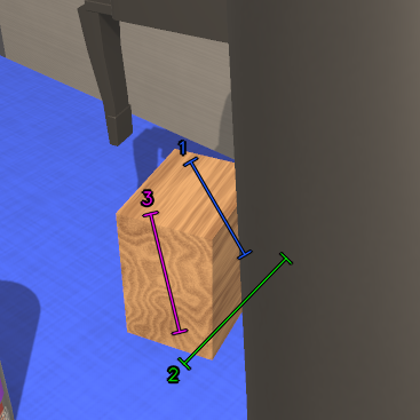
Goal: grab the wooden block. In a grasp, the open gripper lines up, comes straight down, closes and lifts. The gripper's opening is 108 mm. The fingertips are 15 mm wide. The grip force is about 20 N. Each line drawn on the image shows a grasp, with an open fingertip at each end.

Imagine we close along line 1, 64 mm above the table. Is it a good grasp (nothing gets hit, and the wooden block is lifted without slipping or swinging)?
No
